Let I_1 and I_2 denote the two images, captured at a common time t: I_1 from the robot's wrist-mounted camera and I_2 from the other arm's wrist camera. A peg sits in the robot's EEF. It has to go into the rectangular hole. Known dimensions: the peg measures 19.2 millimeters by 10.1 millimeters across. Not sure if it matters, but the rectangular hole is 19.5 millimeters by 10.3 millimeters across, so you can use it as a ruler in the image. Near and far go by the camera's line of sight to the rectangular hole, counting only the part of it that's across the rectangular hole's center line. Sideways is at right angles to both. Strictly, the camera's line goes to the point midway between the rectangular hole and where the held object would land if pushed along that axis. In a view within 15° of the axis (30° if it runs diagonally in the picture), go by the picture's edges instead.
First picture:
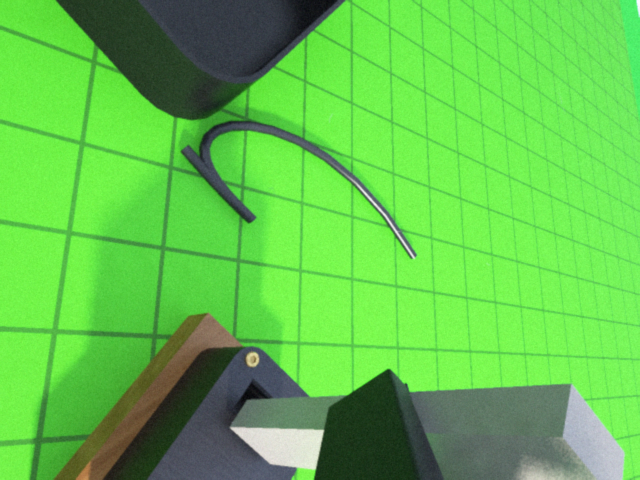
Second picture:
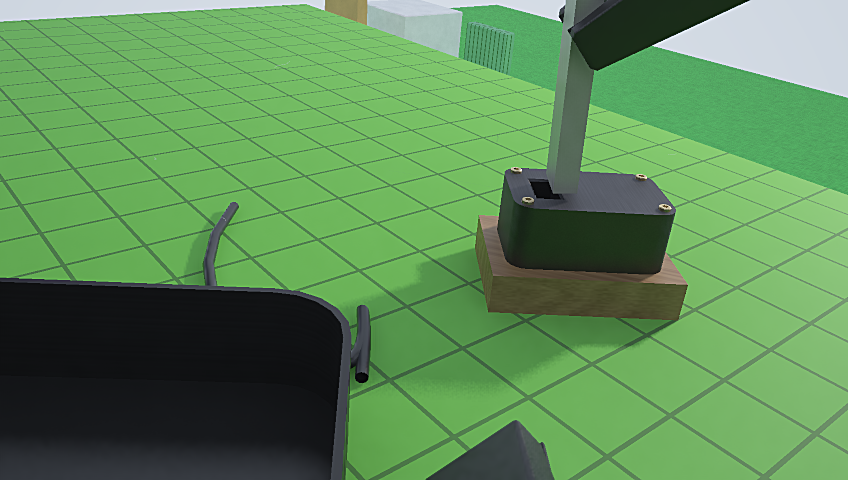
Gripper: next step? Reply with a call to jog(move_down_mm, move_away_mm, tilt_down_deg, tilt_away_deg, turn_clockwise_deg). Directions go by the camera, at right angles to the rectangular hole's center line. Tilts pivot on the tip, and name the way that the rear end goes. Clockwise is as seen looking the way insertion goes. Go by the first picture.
jog(-5.8, 2.6, 5, 2, -2)
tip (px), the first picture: (258, 431)
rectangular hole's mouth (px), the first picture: (264, 413)
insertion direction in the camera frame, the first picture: [-0.64, 0.18, 0.75]
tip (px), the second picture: (561, 183)
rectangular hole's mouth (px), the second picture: (545, 188)
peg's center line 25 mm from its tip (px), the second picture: (568, 128)
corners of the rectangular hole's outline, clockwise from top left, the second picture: (529, 179), (553, 180), (562, 198), (537, 197)
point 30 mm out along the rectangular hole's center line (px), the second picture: (556, 121)
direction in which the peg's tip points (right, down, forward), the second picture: [-0.02, 0.86, 0.52]
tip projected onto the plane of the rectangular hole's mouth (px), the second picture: (560, 189)
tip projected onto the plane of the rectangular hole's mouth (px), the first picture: (254, 430)
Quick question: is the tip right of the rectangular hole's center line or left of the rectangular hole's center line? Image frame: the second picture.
right
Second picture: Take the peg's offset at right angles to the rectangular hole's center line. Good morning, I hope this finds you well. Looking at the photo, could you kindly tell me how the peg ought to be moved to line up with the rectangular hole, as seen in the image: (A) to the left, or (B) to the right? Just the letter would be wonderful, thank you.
A
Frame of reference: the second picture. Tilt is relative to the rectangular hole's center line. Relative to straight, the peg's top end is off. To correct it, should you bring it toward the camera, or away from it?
away
